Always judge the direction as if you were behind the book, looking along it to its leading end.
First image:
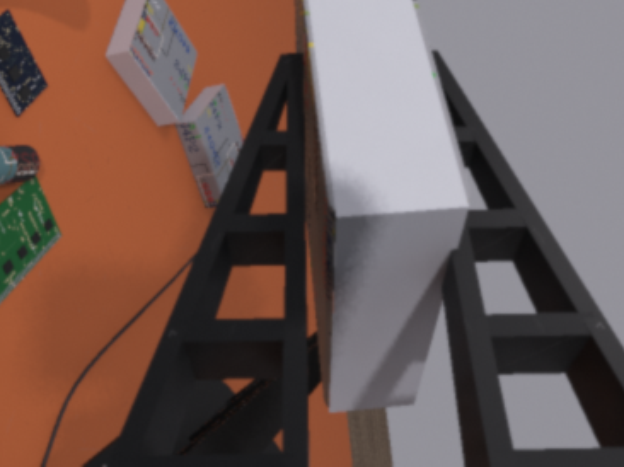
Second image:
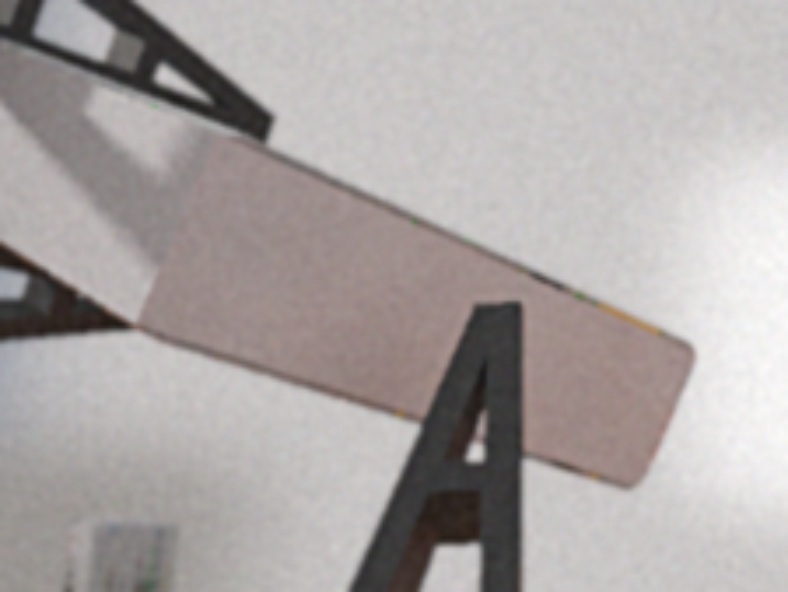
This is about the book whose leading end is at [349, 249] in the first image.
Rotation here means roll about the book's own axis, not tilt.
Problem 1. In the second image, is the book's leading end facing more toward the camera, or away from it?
toward
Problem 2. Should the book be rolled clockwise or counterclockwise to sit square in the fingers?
clockwise
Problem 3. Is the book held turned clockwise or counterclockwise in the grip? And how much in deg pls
counterclockwise, 4°
